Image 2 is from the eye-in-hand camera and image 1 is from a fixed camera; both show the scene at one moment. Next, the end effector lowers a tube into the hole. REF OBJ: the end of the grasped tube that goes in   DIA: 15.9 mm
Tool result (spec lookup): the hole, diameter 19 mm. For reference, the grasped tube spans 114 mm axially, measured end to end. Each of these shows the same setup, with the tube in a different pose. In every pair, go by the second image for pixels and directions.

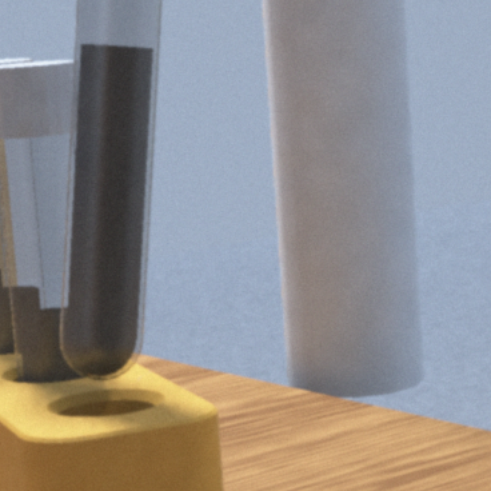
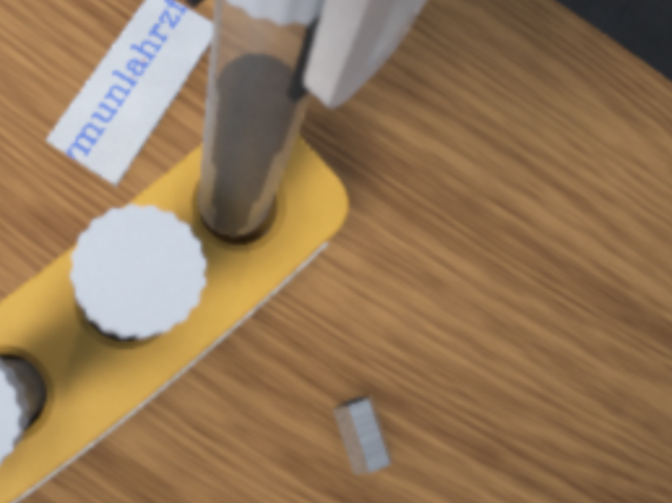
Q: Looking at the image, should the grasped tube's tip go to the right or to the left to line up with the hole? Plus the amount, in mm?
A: 2.5 mm right

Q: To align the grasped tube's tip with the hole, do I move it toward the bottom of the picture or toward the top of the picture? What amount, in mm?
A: 2.1 mm up

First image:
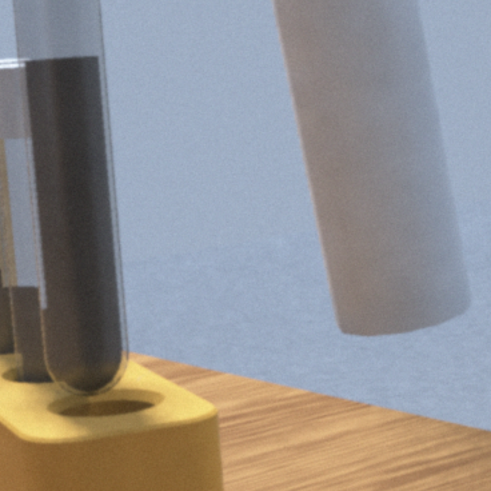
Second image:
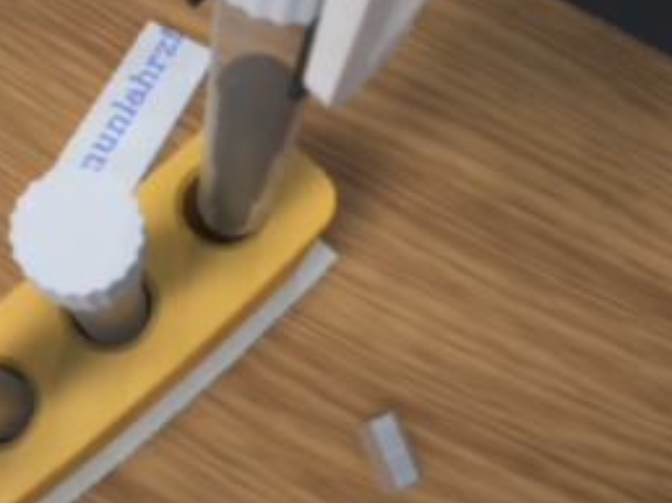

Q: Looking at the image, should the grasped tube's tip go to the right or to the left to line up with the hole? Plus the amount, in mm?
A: 2.3 mm left

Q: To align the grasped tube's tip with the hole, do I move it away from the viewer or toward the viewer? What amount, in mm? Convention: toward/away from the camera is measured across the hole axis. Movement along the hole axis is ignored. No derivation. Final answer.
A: 1.7 mm away
